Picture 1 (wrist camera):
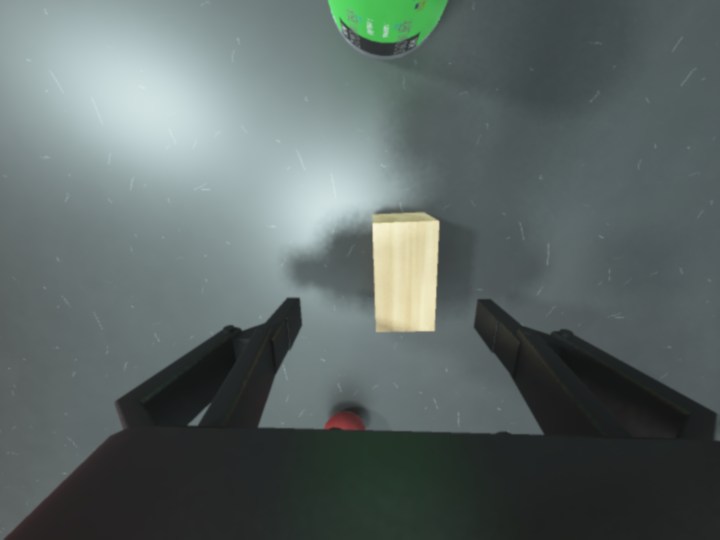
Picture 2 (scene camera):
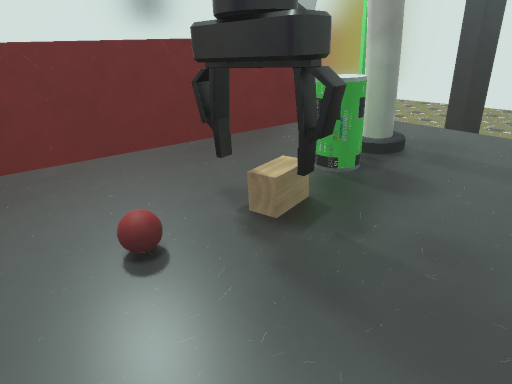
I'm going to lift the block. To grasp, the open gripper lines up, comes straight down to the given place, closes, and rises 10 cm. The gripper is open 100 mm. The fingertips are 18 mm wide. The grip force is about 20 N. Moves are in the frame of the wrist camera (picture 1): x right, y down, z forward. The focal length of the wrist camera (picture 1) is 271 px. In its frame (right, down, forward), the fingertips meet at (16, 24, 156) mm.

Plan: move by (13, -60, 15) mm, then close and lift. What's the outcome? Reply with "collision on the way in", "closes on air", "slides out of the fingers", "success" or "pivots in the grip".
success
